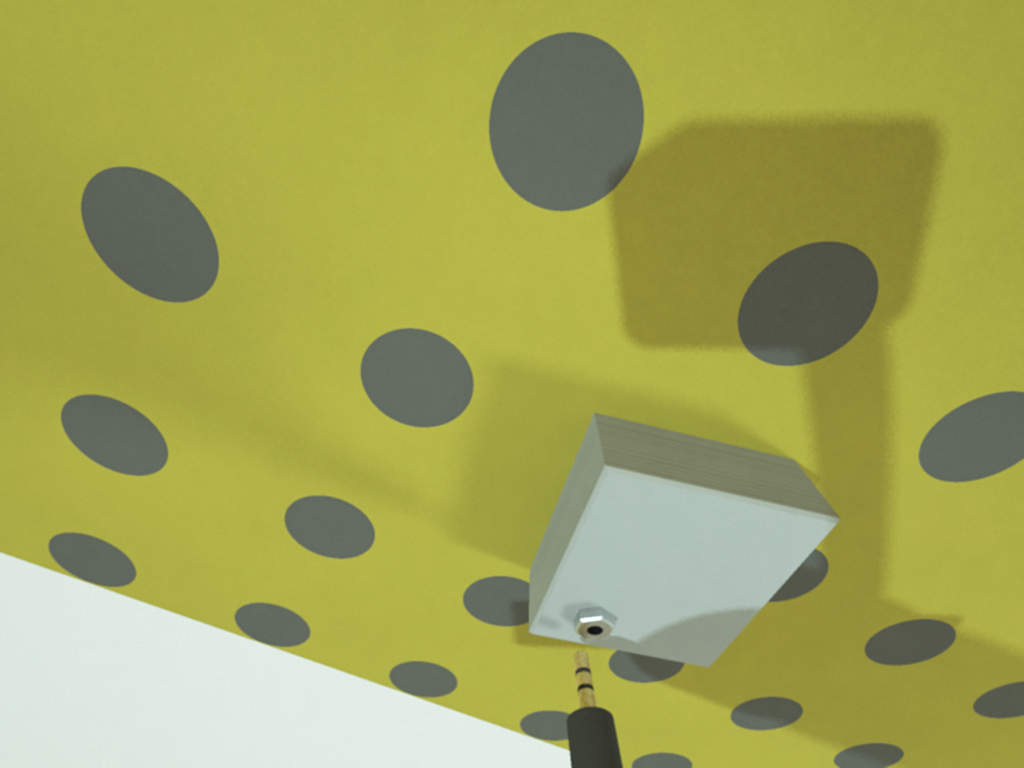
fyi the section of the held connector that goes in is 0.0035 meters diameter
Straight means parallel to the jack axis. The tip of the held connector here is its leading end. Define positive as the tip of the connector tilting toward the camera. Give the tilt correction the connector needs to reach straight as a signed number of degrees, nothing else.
5

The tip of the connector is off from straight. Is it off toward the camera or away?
away

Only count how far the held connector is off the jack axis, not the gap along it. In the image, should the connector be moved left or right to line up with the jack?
Right

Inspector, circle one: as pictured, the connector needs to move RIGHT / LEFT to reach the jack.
Right

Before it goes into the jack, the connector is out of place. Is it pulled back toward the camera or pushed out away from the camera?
Pushed out

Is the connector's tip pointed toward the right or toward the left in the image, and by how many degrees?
Toward the left, 3°

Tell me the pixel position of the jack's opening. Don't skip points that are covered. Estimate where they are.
[594, 630]

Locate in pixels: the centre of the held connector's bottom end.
[580, 653]

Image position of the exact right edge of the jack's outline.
[603, 630]

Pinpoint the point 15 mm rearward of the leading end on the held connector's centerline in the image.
[590, 726]

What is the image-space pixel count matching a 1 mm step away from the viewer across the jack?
2.6

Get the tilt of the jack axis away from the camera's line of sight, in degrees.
59

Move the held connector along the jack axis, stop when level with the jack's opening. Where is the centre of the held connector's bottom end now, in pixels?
[579, 646]
